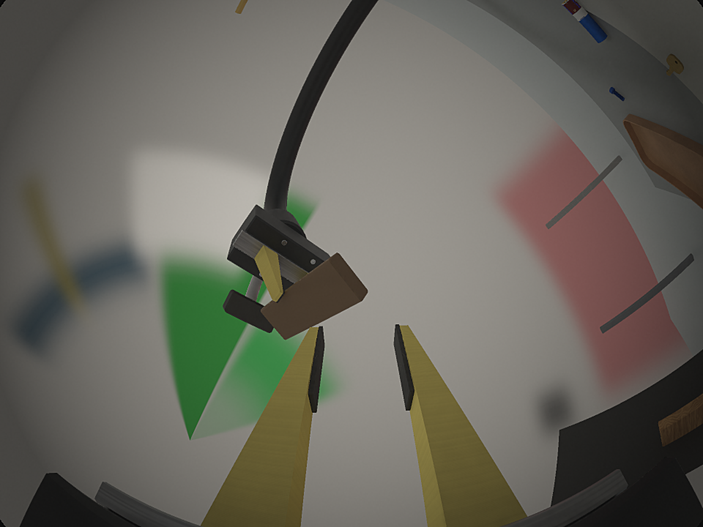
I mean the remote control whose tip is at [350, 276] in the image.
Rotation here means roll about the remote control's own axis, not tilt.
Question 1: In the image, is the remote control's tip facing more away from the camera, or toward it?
Toward
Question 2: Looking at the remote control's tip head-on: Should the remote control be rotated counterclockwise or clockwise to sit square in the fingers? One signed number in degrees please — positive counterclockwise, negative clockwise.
27
